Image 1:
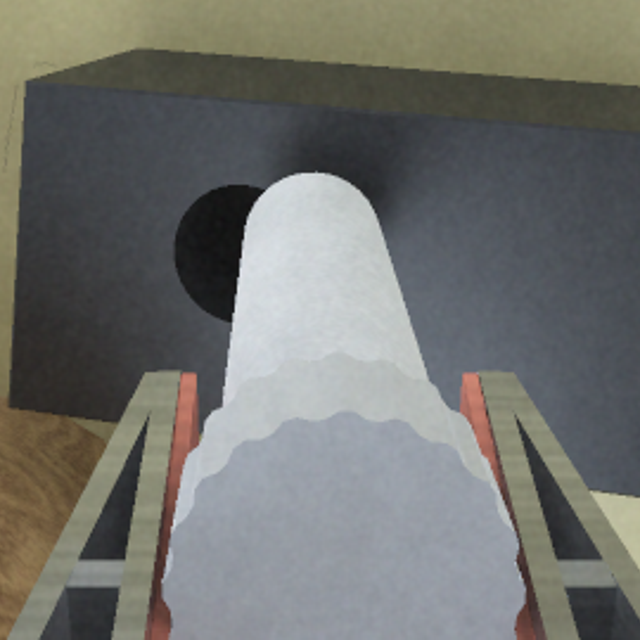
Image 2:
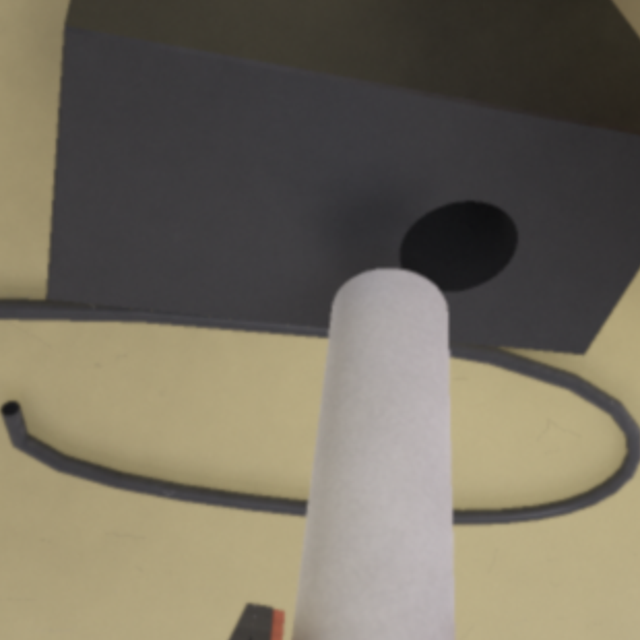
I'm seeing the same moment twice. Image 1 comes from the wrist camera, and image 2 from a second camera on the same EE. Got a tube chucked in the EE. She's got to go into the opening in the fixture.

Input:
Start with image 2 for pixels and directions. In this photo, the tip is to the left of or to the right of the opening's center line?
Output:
left
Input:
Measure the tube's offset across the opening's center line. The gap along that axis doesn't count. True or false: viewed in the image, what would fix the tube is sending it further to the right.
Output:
True
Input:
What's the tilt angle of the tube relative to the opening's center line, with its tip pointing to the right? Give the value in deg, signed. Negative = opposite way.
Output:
10
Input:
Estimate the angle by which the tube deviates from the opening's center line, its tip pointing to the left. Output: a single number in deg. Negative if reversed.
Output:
-10
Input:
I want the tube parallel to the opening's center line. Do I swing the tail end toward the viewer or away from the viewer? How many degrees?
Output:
away, 6 degrees
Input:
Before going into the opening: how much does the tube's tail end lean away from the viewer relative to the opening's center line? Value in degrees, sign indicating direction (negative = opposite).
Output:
-6
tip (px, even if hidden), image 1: [312, 238]
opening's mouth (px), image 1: [240, 254]
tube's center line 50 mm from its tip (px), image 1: [325, 390]
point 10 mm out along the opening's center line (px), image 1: [223, 274]
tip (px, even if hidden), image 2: [389, 309]
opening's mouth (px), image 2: [458, 248]
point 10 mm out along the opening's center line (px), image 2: [472, 290]
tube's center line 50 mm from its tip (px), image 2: [375, 602]
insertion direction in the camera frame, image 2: [-0.11, -0.68, 0.72]
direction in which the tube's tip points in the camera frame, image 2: [0.08, -0.65, 0.76]
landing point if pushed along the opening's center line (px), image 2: [380, 266]
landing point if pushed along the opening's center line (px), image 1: [324, 220]
